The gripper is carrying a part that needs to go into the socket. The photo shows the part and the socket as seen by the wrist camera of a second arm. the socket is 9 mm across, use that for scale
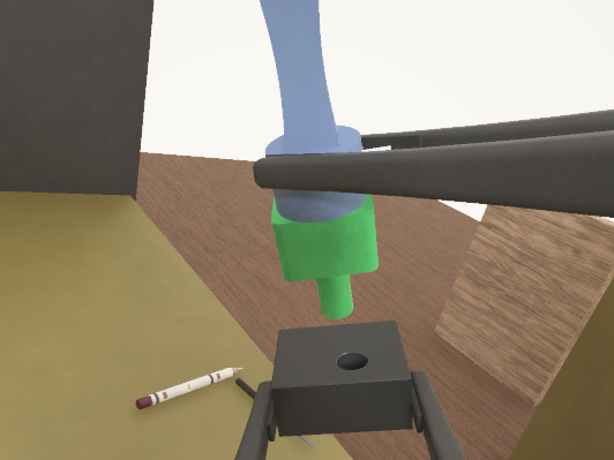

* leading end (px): [337, 309]
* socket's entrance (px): [352, 360]
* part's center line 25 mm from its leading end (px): [325, 228]
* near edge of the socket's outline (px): [352, 369]
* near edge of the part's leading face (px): [338, 319]
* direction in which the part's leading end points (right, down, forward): [0.17, 0.79, 0.59]
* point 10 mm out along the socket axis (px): [349, 331]
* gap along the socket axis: 19.9 mm
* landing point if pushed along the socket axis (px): [343, 370]
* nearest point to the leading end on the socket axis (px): [346, 300]
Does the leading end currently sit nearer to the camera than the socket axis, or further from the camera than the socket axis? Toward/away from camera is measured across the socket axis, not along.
nearer
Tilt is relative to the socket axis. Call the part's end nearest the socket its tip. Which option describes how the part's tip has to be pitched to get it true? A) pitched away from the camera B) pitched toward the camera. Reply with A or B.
B
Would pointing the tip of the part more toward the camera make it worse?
No
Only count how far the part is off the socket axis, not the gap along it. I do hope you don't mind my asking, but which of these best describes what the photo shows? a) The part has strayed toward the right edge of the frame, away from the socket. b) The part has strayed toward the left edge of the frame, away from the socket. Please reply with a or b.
b
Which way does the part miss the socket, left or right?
left
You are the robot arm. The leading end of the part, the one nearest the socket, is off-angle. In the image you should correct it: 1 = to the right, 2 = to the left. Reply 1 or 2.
2
